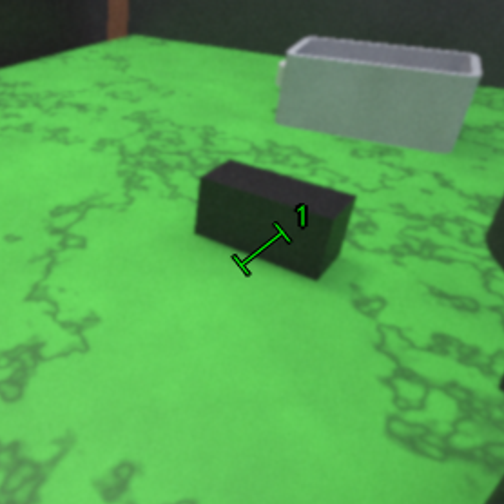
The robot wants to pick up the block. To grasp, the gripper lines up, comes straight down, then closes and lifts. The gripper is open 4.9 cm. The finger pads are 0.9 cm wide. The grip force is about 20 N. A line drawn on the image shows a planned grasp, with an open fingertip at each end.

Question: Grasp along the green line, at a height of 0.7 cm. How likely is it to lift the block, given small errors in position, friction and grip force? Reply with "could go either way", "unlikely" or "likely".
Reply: unlikely
